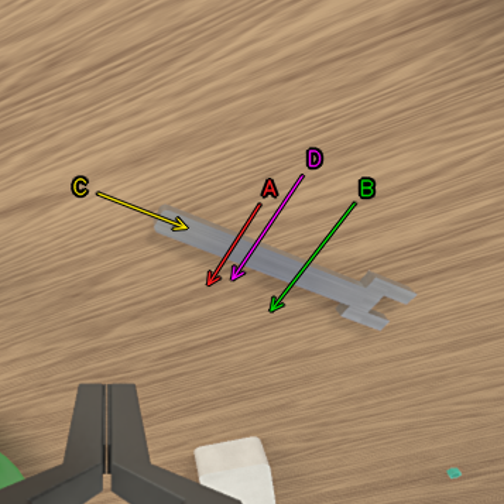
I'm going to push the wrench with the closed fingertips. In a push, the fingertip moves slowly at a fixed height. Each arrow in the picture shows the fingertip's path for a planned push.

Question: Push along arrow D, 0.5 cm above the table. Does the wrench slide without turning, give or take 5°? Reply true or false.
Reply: false

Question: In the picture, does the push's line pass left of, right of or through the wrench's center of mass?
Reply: Left of it

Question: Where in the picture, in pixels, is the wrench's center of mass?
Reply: (295, 270)

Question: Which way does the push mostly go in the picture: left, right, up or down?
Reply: down

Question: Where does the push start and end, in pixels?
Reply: From (302, 175) to (232, 279)
